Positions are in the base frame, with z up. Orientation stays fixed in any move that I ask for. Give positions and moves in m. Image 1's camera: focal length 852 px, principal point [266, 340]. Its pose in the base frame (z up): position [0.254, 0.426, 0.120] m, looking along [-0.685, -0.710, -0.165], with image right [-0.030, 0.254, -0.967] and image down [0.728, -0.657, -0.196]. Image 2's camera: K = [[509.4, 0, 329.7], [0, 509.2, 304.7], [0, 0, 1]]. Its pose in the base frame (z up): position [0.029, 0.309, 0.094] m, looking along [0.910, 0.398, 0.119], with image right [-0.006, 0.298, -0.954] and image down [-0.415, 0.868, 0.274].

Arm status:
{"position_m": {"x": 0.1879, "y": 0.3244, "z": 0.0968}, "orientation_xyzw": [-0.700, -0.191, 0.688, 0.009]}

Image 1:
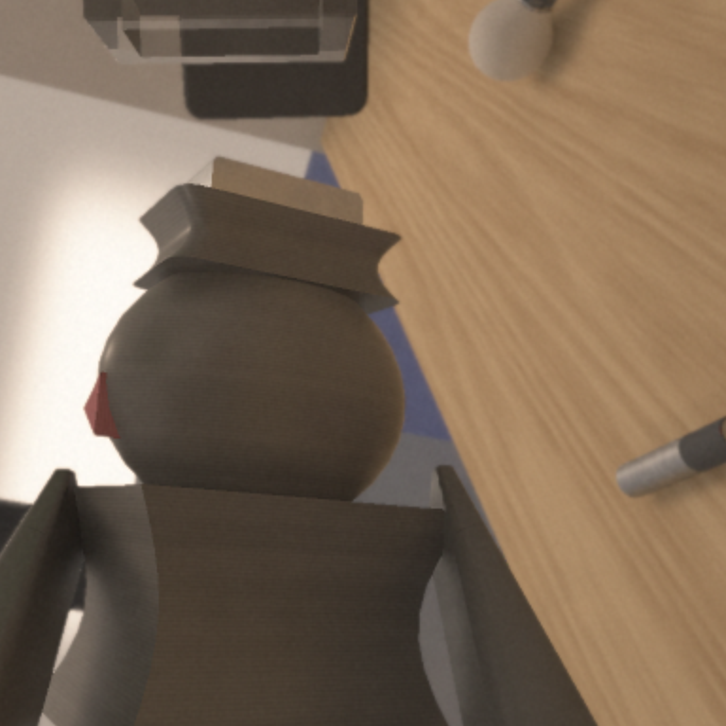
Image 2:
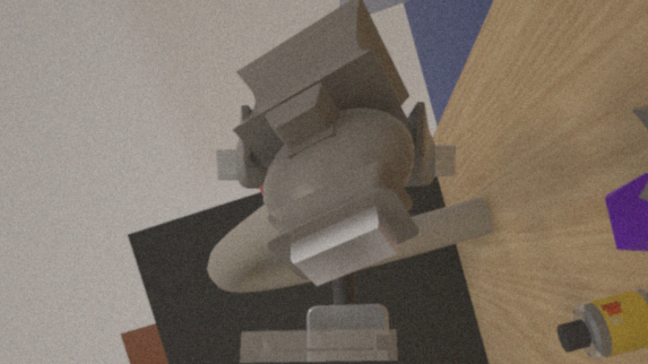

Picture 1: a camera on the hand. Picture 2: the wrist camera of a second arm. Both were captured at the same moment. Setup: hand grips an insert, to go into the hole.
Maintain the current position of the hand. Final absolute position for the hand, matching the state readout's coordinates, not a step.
{"x": 0.1879, "y": 0.3244, "z": 0.0968}
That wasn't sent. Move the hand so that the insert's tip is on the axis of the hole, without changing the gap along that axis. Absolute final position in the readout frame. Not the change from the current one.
{"x": 0.1921, "y": 0.3263, "z": 0.1040}
